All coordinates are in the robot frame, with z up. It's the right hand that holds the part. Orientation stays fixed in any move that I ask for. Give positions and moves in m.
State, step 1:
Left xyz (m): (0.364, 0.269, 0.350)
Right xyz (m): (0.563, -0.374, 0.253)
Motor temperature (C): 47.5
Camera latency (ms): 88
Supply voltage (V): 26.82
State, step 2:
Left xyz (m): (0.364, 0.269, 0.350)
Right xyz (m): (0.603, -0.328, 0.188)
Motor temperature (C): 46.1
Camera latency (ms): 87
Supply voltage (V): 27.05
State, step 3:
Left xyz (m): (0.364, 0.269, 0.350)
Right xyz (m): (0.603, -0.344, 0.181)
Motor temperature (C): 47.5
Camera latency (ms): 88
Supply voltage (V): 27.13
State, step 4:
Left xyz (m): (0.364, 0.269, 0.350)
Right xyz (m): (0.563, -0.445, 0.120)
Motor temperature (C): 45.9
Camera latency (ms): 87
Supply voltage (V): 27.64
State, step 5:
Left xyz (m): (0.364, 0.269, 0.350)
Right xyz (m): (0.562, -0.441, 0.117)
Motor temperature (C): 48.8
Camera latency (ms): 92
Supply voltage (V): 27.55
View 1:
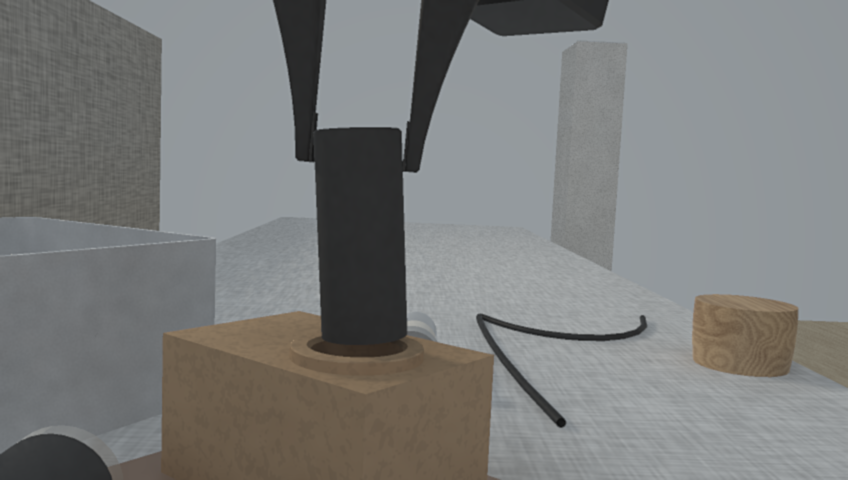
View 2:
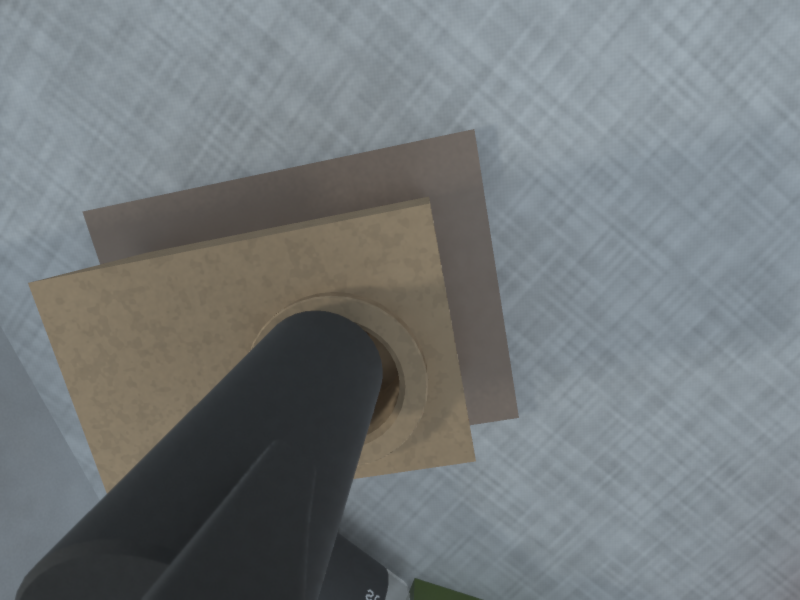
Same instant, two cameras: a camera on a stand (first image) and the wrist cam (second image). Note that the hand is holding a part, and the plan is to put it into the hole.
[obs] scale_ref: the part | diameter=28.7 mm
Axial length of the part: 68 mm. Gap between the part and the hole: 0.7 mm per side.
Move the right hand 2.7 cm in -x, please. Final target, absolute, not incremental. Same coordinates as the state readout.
(0.535, -0.441, 0.117)

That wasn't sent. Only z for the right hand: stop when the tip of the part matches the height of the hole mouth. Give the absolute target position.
(0.562, -0.441, 0.115)
